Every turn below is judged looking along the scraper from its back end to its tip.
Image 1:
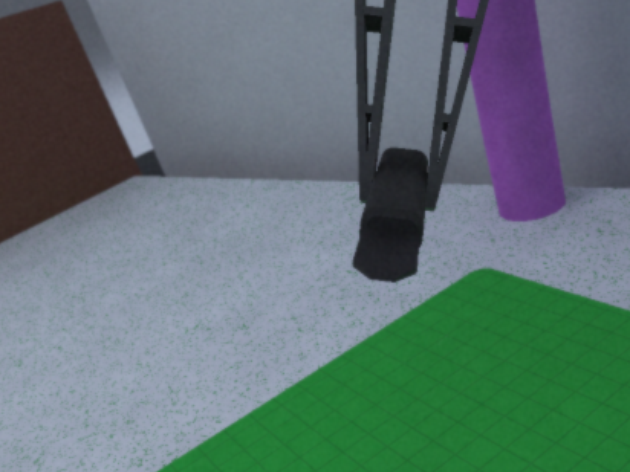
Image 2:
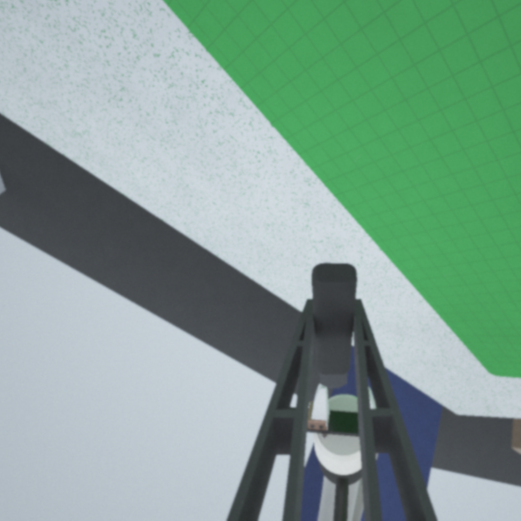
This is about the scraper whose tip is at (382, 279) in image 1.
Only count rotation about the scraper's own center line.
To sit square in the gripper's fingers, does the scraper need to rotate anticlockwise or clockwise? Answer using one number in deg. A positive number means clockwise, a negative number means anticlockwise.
0
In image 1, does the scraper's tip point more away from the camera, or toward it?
Toward
